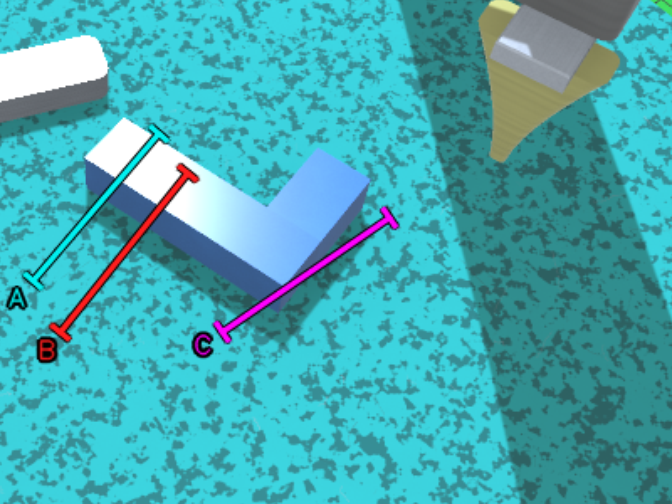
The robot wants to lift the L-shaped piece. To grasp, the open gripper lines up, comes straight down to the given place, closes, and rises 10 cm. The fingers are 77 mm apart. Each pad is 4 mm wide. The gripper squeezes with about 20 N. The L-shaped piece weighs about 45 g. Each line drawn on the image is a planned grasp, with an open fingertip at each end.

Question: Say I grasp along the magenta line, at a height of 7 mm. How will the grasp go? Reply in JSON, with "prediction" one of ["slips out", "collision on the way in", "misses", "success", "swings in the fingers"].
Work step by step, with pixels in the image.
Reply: Open fingertips: (222, 332) and (389, 217)
Way in: clear.
The fingers overlap it by 12 mm from their tips.
They meet a corner or a slope.
That's too steep for friction to hold.
Answer: {"prediction": "slips out"}
